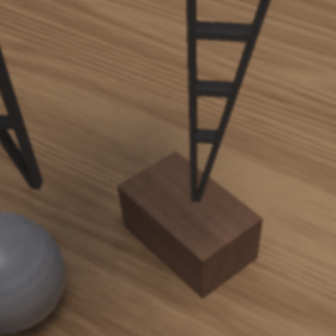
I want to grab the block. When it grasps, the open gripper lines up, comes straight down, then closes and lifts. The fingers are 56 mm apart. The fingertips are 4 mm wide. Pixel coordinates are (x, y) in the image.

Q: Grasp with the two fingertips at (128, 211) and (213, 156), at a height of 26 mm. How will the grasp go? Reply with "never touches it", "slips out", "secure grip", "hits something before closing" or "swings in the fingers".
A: secure grip
